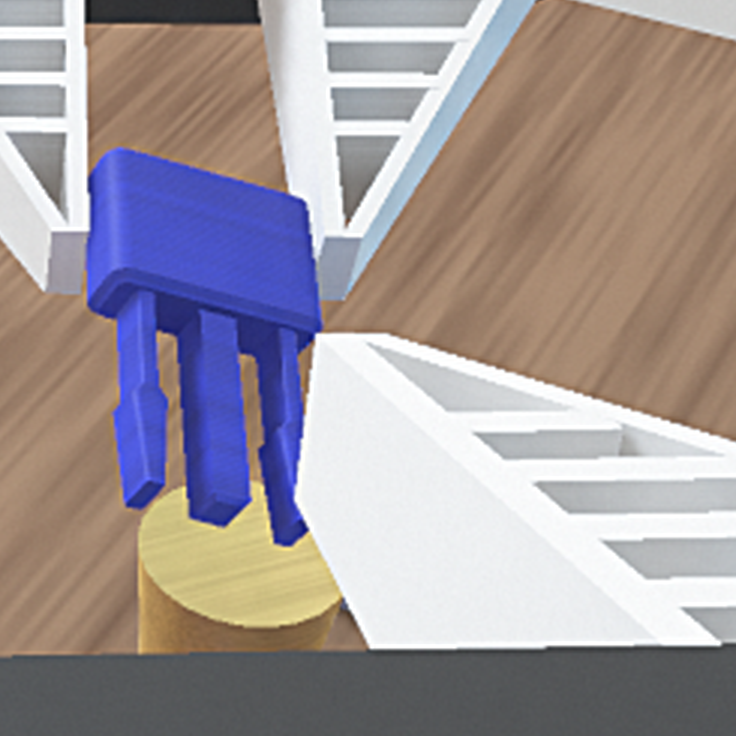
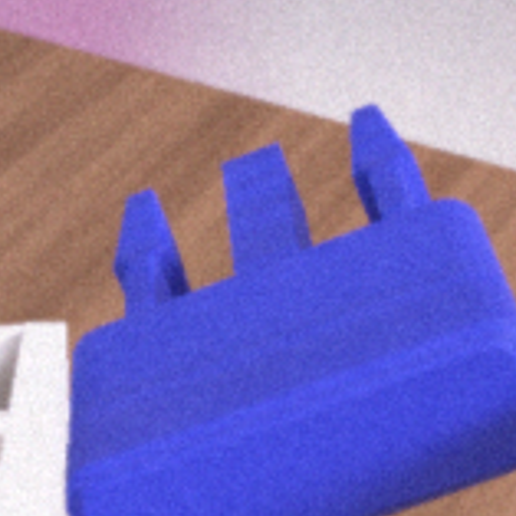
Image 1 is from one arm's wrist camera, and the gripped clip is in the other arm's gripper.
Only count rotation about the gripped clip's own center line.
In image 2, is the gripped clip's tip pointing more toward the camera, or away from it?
Away

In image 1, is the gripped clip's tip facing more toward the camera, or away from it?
Toward

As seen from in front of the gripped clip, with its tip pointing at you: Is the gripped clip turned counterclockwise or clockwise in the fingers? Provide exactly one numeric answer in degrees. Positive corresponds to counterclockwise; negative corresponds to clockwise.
-21

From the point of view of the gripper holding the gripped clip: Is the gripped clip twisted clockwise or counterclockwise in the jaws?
Counterclockwise
